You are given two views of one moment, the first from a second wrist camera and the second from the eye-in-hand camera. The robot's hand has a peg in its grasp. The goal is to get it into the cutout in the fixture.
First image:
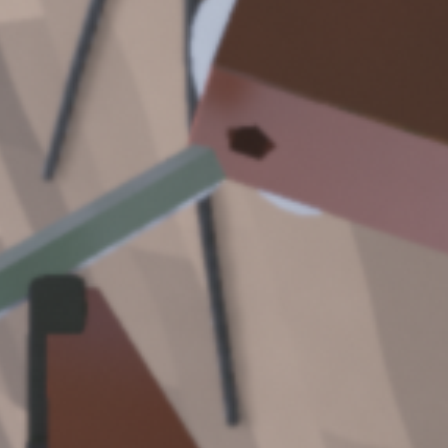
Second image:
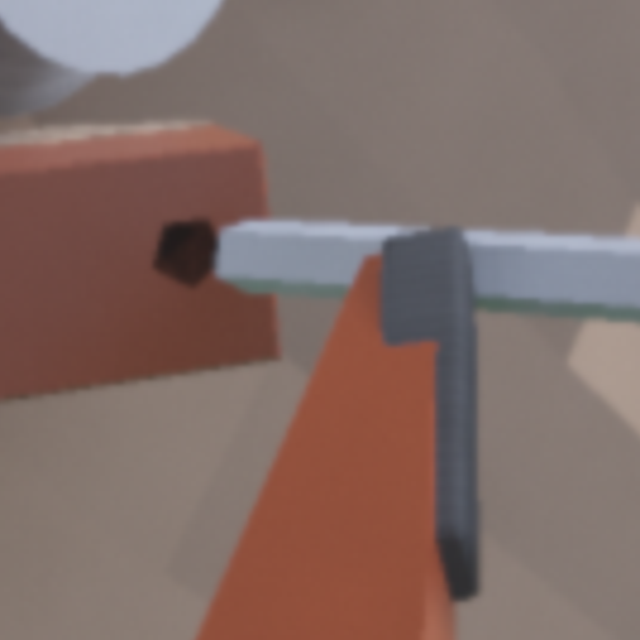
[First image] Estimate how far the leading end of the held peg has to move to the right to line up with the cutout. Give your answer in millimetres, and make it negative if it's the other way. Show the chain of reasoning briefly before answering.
Tip at (208, 166), cutout at (250, 142)
Gap along the axis ≈ 6.8 mm
Pushed straight in, it lands at (220, 131)
Its miss has a component of 31.3 px to the left
Scale that way ≈ 6.69 px/mm
Offset = 31.3 / 6.69 = 4.7 mm
Answer: 4.7
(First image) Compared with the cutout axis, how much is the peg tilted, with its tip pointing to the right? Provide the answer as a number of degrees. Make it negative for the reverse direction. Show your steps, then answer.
Tip at (208, 166)
30 mm back along its center line: (44, 260)
If it were straight, that would be at (147, 334)
The difference has a component of 122.4 px to the left
At about 7.3 px/mm, that's 122.4 / 7.3 = 16.8 mm
Its rear end leans asin(16.8 / 30) = 34° that way, so its tip points to the right
Answer: 34
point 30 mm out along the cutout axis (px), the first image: (194, 305)
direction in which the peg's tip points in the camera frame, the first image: [0.80, -0.47, 0.37]
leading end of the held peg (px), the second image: (241, 255)
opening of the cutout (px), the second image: (188, 251)
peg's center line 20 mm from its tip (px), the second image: (379, 264)
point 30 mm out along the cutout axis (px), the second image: (227, 287)
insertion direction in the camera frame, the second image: [-0.39, -0.02, 0.92]
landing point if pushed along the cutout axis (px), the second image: (232, 248)
